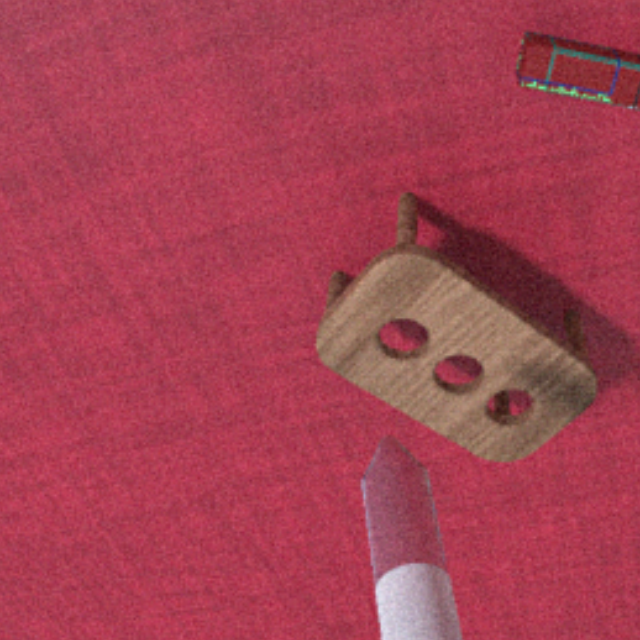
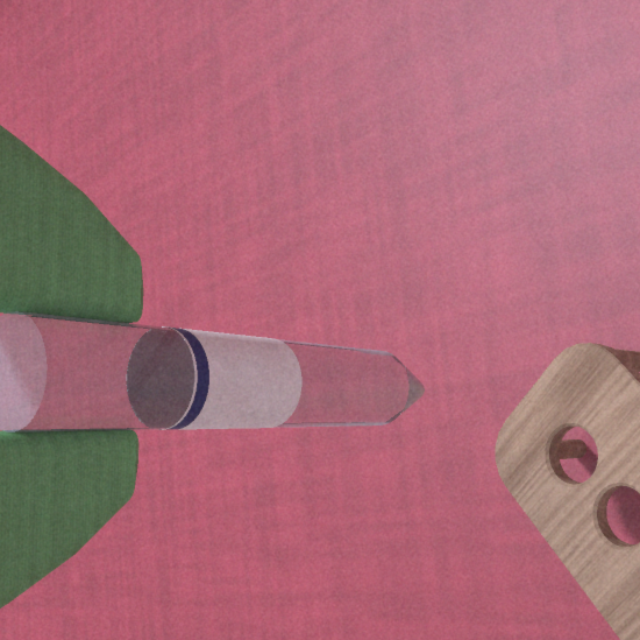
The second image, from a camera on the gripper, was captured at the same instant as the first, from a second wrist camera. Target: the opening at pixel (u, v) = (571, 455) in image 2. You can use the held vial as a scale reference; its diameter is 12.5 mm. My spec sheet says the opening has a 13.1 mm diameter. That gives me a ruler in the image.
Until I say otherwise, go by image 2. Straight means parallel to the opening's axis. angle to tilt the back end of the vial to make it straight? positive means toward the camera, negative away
-9°

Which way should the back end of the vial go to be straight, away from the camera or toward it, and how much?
Away from the camera, 9 degrees.

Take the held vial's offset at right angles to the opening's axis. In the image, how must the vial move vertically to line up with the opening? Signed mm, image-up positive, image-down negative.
-13.7 mm

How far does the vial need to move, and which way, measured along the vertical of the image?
13.7 mm toward the bottom
